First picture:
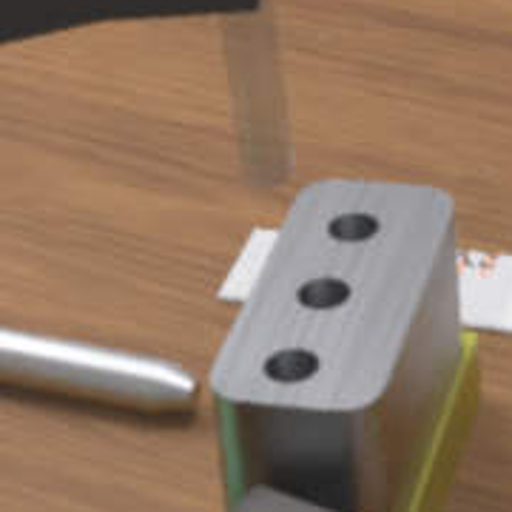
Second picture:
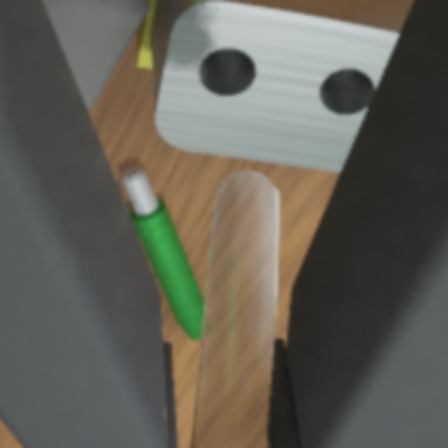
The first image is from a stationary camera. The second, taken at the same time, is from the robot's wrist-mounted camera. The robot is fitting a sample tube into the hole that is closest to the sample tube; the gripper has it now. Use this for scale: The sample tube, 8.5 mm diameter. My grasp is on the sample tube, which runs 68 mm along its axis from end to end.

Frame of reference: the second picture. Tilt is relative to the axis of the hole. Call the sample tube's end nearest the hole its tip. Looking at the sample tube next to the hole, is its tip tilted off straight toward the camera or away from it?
Its tip is tilted off away from the camera.
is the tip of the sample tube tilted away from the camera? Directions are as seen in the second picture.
yes
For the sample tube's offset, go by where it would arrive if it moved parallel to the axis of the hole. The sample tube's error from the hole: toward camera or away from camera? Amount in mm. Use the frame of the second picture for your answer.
Toward camera, 0.7 mm.
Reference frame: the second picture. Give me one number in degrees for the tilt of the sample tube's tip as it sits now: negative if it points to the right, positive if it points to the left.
-7°
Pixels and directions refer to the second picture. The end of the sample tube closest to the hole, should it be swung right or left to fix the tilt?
It should be swung left.
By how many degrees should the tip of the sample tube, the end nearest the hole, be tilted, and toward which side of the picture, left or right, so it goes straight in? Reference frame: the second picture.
7° to the left
